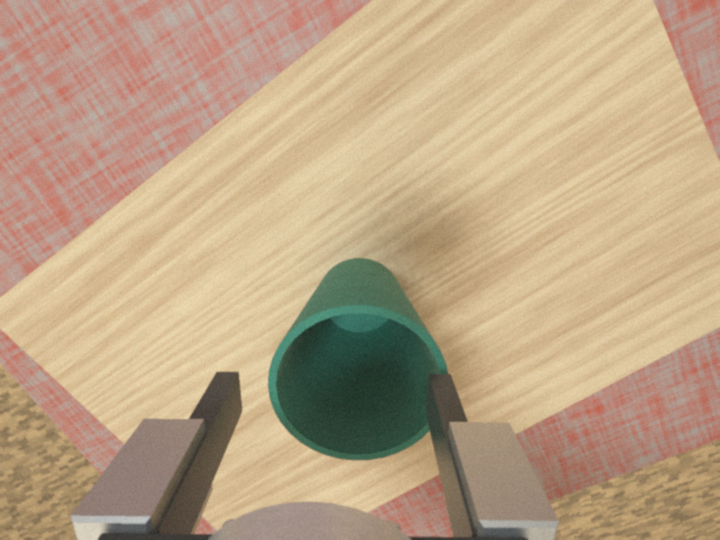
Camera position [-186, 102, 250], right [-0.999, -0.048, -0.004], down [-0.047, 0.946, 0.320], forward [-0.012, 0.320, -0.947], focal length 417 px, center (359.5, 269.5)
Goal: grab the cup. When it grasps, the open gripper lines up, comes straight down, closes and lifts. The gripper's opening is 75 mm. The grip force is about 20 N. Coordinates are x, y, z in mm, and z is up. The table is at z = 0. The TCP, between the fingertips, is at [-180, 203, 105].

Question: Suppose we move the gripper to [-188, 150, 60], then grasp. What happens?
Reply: The fingers miss it, and close on air.
